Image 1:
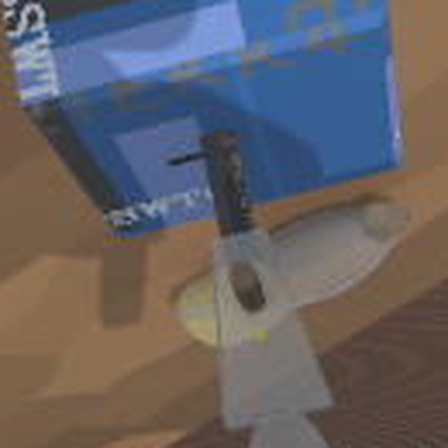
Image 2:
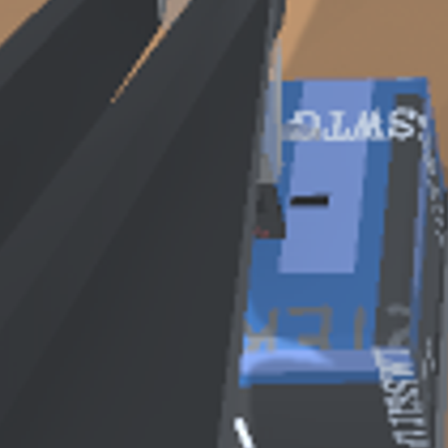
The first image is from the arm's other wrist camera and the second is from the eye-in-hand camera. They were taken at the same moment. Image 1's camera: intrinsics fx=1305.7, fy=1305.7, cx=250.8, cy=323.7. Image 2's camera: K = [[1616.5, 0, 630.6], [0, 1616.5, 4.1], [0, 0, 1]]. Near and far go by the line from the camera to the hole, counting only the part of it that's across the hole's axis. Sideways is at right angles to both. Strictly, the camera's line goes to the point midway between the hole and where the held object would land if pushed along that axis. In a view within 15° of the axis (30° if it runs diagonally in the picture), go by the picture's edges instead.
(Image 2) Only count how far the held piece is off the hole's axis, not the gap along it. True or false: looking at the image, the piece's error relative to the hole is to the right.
False

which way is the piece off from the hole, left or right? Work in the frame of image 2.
left

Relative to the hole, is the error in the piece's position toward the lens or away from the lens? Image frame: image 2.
Toward the lens

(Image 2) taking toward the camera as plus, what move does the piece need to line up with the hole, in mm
-3.3 mm

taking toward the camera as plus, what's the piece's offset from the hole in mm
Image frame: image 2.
+3.3 mm
